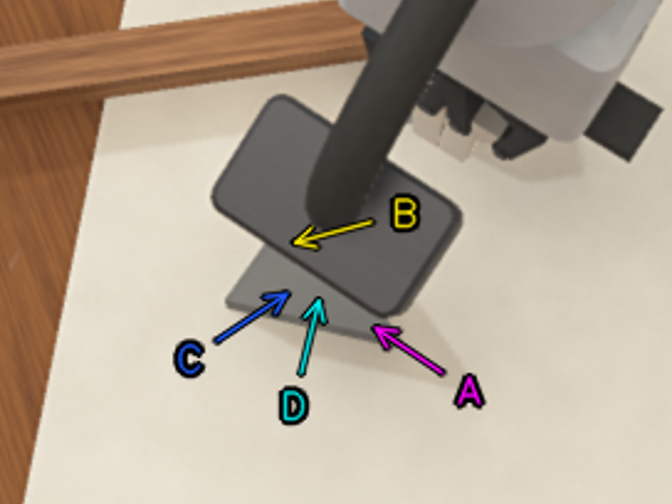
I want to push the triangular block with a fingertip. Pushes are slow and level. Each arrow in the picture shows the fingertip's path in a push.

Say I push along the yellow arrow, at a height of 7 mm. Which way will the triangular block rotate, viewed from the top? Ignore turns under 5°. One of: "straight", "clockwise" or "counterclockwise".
counterclockwise
